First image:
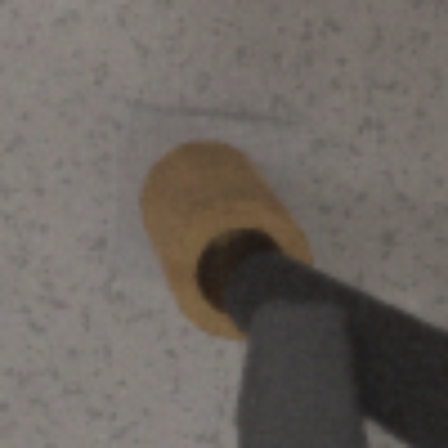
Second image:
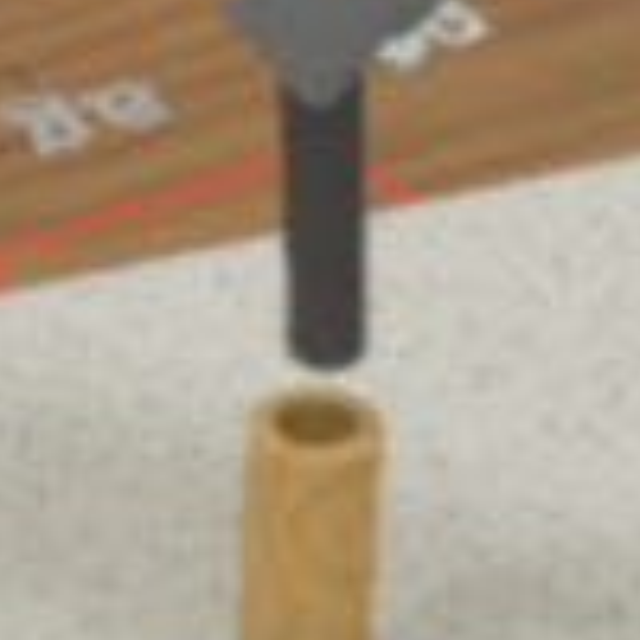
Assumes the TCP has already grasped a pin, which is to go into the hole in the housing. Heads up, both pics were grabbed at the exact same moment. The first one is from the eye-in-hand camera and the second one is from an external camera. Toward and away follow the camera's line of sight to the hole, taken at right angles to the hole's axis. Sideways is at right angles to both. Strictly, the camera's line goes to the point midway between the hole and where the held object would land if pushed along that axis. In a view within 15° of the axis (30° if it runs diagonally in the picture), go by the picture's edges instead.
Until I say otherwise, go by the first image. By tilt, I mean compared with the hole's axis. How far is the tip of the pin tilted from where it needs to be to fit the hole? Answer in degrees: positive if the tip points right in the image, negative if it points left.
-8°
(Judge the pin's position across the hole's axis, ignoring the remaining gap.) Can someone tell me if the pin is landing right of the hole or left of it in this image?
It's landing right of it.
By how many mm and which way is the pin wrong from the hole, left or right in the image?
0.8 mm right
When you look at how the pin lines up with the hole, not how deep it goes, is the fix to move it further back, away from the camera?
No
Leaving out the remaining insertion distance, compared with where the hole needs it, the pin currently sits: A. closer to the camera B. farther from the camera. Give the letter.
B
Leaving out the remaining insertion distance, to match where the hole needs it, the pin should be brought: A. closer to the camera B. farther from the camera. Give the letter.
A
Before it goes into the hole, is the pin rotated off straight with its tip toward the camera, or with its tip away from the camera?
It's rotated with its tip away from the camera.
